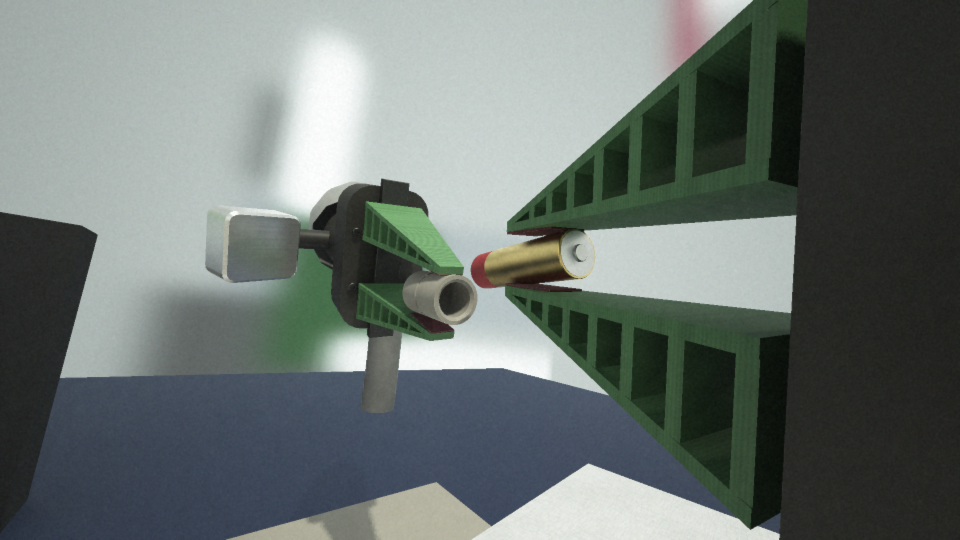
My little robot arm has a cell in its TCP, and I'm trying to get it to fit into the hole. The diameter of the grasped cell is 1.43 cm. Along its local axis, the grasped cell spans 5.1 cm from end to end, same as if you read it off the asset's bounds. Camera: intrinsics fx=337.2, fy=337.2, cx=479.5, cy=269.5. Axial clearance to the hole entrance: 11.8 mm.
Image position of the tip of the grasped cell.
[485, 271]
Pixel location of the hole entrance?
[456, 300]
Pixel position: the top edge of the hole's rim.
[459, 282]
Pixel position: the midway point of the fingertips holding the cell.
[520, 259]
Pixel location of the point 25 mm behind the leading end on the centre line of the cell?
[523, 263]
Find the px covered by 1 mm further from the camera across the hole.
2.0
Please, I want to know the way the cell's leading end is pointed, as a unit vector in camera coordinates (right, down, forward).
[-0.50, 0.10, 0.86]
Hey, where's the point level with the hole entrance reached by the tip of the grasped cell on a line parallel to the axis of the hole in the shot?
[470, 269]
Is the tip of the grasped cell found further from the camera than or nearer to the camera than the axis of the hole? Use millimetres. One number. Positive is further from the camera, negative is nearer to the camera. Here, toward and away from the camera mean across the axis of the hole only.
4.1
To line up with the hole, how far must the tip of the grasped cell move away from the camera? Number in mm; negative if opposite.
-4.1
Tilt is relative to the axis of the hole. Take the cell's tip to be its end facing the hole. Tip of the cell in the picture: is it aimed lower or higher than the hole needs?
lower
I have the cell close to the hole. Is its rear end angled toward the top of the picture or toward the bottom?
Top
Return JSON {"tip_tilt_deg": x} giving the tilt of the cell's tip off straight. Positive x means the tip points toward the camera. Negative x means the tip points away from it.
{"tip_tilt_deg": -6}
